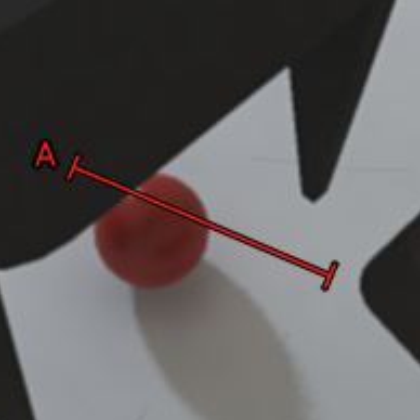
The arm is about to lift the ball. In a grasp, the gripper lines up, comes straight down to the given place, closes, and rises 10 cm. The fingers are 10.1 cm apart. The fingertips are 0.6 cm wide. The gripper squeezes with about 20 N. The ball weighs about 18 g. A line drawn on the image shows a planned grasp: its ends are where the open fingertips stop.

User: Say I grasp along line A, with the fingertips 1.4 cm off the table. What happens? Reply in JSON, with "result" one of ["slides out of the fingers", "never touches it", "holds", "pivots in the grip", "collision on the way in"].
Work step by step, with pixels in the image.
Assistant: Open fingertips: (73, 167) and (329, 275)
Way in: clear.
The fingers overlap it by 2.1 cm from their tips.
They meet a corner or a slope.
That's too steep for friction to hold.
Answer: {"result": "slides out of the fingers"}
